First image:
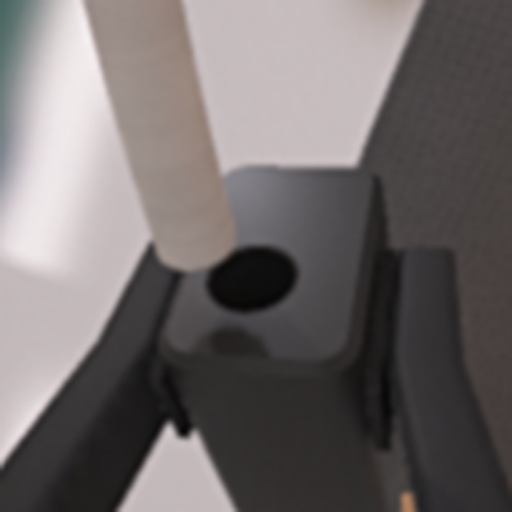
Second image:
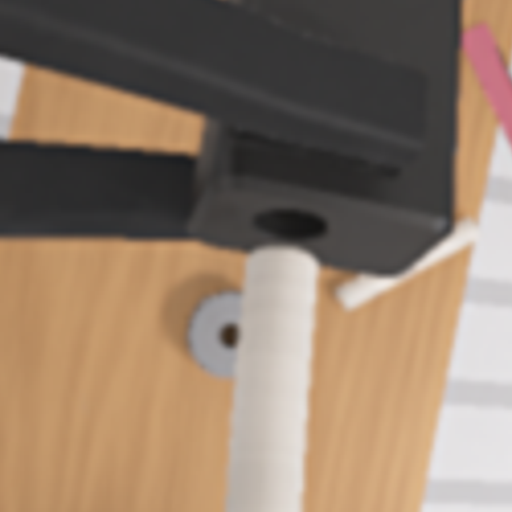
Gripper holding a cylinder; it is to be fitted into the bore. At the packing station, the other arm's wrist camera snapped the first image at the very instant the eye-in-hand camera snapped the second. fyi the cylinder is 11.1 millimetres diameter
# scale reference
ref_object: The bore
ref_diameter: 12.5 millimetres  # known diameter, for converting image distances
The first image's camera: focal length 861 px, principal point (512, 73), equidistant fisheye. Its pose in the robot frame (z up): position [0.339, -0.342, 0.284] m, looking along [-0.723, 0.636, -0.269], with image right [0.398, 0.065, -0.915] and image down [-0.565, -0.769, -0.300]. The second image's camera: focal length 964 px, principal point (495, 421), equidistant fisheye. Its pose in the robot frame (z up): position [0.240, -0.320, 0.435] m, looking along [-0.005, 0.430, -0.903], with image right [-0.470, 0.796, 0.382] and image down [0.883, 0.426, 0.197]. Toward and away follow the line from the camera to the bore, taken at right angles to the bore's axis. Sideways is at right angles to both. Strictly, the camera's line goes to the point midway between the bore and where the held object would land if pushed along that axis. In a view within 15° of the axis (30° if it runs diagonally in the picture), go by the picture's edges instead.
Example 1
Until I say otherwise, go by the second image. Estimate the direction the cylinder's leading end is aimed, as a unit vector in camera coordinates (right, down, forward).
[0.02, -0.97, 0.23]

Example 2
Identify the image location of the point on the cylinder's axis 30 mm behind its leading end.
(267, 447)

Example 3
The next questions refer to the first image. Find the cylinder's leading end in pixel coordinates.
(197, 245)

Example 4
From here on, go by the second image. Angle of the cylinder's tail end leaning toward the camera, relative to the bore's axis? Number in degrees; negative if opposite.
0

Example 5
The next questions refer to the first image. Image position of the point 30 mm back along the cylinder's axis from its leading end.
(144, 50)

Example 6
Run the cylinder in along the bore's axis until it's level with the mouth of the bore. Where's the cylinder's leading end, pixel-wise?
(210, 287)

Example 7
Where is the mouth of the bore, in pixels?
(251, 277)

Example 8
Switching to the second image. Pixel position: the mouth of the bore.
(290, 226)

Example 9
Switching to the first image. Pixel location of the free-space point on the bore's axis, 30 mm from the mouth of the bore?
(207, 98)

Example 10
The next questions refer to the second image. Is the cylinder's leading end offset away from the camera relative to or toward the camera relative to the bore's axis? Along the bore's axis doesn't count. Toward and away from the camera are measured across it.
toward

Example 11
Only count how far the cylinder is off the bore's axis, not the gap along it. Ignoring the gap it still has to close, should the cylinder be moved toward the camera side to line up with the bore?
No

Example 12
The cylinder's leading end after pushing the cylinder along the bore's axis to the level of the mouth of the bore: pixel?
(287, 210)

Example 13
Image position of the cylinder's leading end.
(282, 257)
